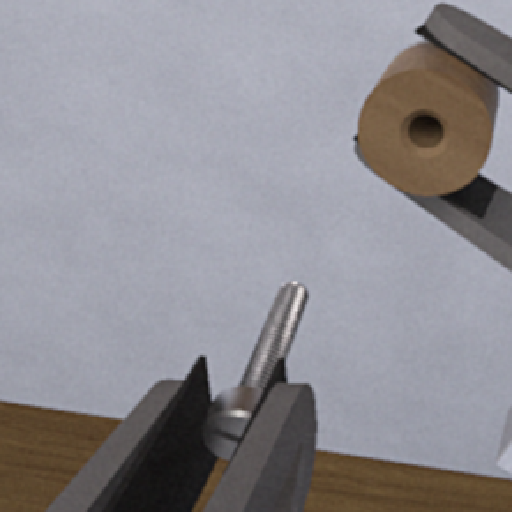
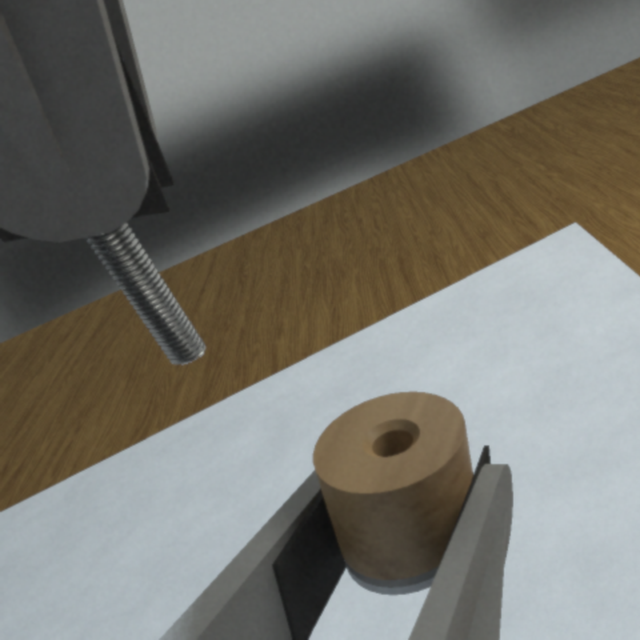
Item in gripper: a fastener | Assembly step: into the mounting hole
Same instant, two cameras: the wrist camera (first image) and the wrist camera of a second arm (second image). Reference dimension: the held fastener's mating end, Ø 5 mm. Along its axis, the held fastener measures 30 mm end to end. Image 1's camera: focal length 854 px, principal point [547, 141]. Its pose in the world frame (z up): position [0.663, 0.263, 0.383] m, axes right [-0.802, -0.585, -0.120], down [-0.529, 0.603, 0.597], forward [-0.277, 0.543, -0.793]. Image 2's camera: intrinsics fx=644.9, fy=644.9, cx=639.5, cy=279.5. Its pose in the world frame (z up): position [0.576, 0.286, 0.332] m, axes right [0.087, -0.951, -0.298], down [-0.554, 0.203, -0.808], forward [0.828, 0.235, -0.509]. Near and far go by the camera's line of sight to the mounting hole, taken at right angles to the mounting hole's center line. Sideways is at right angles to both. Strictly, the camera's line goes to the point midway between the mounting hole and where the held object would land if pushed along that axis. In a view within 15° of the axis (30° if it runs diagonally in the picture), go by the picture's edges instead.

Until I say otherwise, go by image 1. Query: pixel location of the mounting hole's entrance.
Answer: [425, 133]
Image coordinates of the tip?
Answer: [294, 293]
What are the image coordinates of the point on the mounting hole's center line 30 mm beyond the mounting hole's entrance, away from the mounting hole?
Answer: [393, 210]
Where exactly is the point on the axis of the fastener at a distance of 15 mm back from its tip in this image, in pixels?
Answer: [268, 359]
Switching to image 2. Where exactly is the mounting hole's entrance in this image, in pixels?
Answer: [391, 437]
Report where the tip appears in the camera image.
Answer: [189, 354]
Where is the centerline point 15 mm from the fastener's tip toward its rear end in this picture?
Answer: [134, 273]
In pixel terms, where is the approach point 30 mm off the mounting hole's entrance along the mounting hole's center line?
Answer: [351, 263]
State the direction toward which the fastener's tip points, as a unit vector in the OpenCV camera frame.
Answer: [0.11, 0.82, 0.56]
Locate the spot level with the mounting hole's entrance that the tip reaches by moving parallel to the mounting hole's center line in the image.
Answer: [211, 411]
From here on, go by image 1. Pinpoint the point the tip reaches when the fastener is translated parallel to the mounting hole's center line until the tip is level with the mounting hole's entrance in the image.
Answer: [312, 260]
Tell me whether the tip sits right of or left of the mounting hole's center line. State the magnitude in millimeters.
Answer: 7.6 mm left
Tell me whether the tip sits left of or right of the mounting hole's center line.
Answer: Left
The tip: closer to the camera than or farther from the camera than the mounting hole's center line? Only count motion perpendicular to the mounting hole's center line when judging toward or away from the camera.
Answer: Farther
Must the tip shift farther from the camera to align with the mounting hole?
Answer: No
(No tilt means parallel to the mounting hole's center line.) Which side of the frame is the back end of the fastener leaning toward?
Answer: Right
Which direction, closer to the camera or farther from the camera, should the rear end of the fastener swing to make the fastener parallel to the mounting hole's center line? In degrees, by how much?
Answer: 7.4° closer
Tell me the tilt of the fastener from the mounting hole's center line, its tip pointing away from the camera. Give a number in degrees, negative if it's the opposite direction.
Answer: -7.4
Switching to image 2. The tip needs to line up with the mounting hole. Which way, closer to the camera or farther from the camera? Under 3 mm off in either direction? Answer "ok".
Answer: Closer
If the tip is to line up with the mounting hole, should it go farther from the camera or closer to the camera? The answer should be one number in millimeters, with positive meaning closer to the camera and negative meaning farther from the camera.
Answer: 21.7
